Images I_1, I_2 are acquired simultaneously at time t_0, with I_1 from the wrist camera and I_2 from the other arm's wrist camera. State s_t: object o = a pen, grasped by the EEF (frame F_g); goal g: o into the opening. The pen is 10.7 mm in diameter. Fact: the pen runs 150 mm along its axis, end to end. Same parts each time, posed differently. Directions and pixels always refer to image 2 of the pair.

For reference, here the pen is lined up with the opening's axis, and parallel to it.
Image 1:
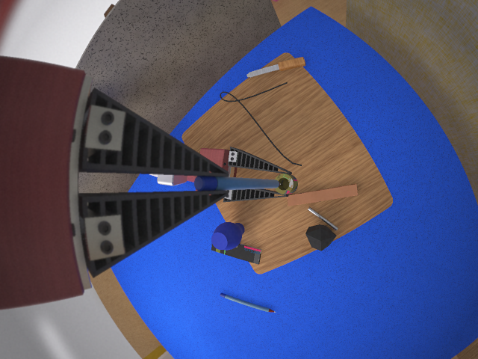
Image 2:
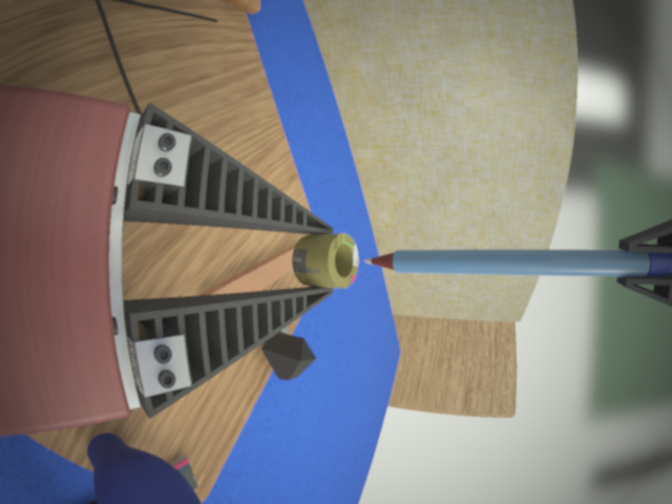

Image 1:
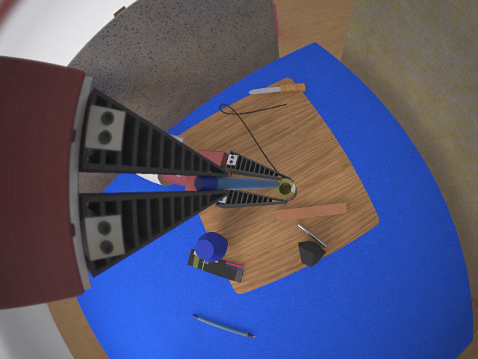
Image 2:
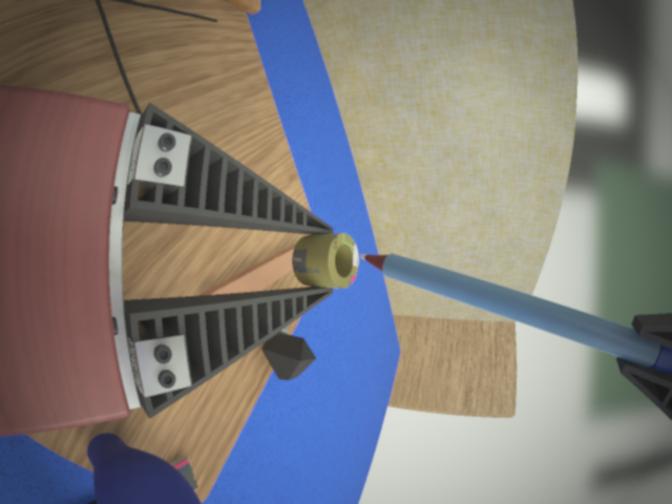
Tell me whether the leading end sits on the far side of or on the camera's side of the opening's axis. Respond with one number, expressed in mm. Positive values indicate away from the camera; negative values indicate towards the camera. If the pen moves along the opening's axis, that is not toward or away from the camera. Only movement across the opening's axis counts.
-5.4

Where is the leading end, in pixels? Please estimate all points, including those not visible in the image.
(359, 255)

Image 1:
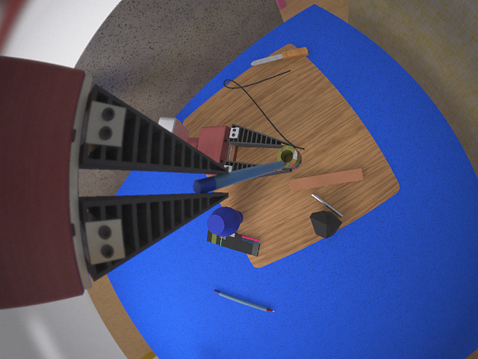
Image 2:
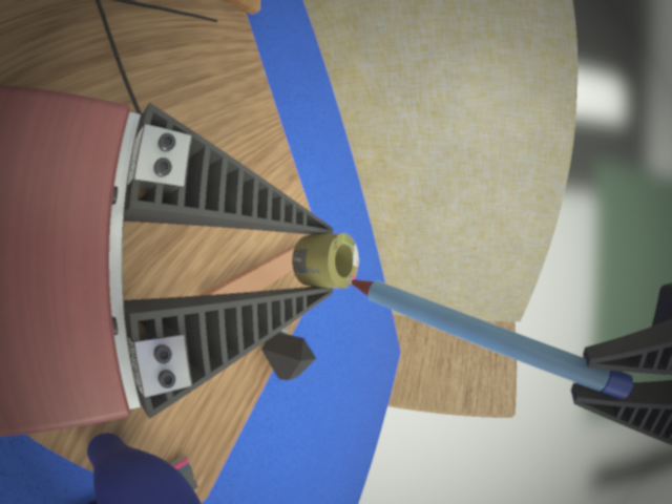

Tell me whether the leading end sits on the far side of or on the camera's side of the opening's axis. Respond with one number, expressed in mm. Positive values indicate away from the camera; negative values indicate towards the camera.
1.9

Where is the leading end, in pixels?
(346, 279)
